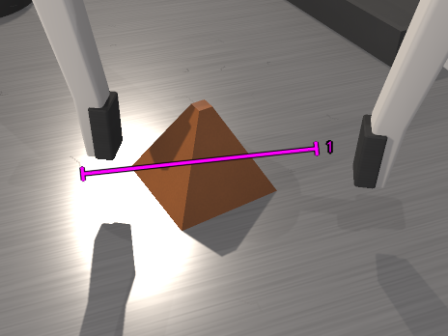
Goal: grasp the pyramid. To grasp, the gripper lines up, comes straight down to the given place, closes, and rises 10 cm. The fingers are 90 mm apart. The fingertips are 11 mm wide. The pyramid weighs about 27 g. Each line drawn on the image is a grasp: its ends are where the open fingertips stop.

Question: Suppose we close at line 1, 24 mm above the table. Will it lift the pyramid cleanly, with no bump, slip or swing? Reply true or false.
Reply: false
